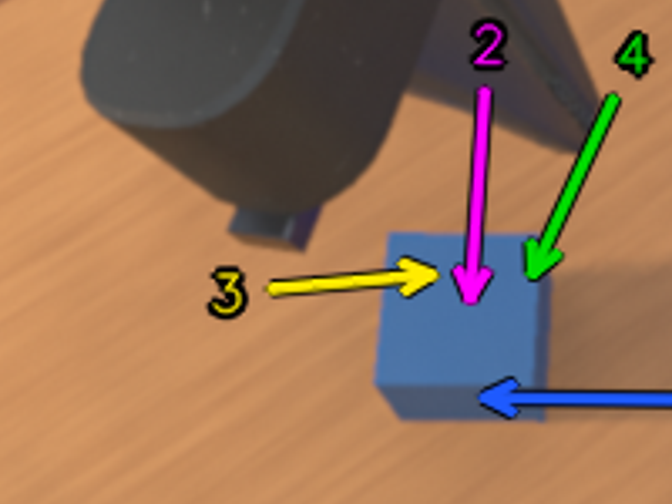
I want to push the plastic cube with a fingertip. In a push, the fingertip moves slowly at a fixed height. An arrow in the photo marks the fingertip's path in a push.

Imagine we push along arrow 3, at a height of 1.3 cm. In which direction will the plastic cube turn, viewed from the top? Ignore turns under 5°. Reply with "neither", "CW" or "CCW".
CW
